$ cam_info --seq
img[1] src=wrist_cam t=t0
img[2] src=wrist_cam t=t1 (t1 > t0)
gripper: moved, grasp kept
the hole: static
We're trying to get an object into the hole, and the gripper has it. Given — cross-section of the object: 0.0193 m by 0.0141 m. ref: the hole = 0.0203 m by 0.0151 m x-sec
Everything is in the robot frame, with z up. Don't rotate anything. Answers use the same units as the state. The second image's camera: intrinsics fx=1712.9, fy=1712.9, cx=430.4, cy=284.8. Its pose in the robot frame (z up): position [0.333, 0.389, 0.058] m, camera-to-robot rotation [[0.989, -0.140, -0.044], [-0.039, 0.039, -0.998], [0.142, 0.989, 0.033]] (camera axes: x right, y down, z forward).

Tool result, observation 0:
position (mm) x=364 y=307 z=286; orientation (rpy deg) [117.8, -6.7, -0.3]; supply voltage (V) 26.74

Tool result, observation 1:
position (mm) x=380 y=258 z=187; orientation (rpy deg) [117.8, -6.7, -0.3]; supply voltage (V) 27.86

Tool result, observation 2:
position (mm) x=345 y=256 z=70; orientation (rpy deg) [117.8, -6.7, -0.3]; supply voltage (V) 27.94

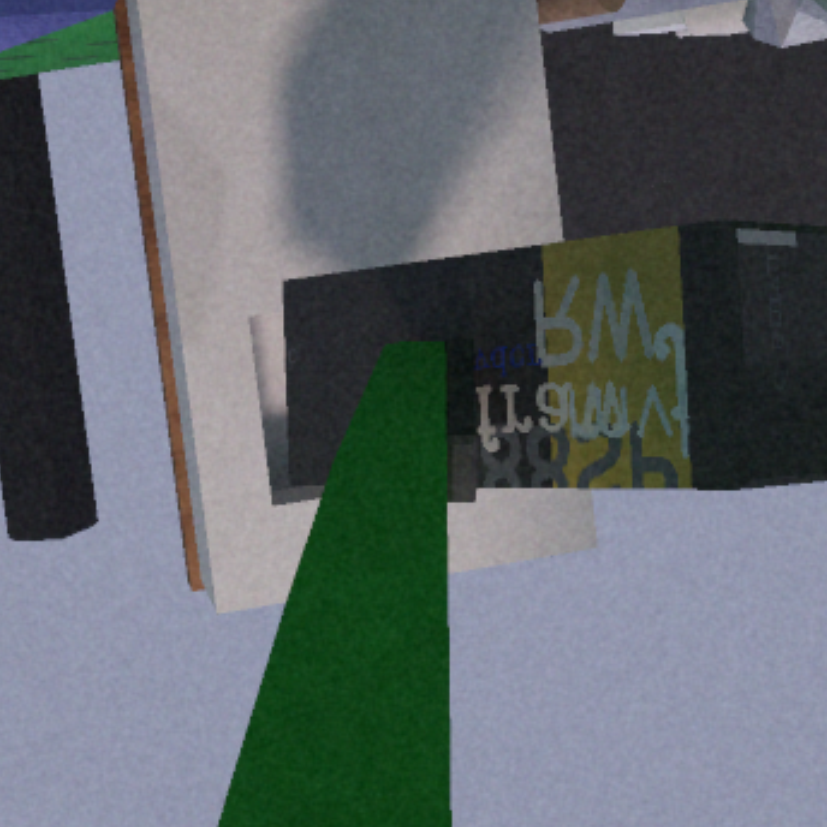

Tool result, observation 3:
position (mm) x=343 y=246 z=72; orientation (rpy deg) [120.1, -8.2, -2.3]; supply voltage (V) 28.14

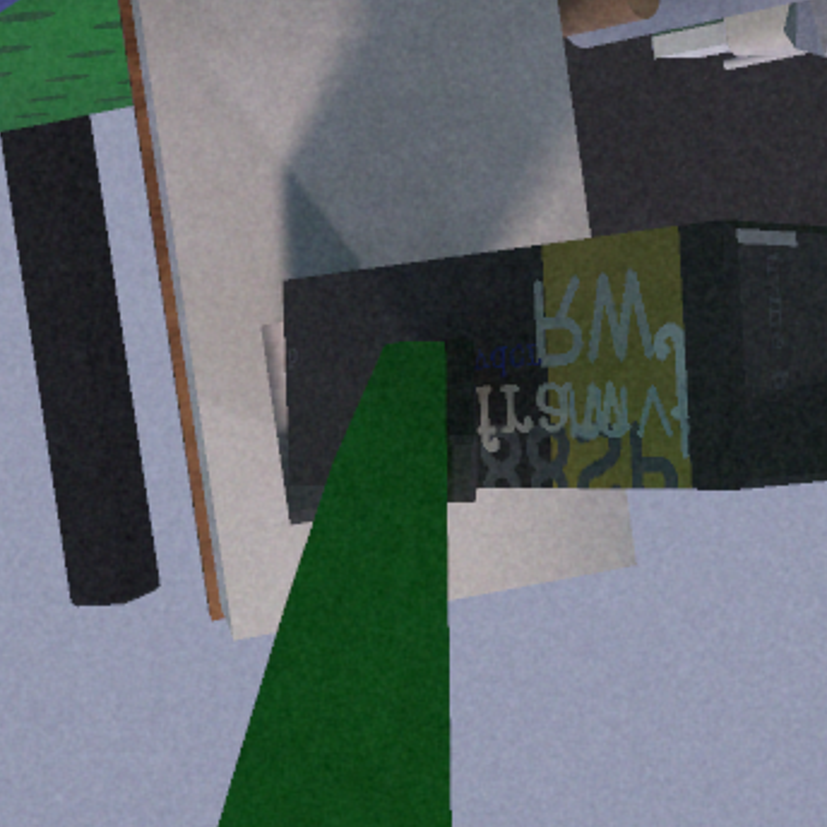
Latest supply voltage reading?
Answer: 28.14 V

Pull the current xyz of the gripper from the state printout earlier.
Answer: x=343 y=246 z=72
